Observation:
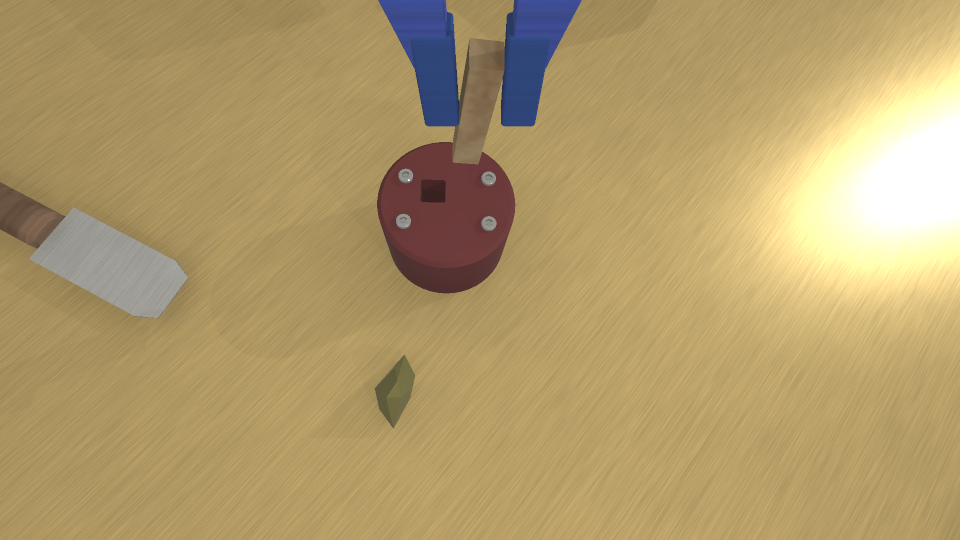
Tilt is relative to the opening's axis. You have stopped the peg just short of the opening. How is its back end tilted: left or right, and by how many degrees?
Right, 4°
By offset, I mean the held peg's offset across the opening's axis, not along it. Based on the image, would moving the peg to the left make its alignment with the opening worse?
No
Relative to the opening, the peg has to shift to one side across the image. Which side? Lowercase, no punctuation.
left
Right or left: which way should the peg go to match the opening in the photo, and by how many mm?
Left, 10.8 mm
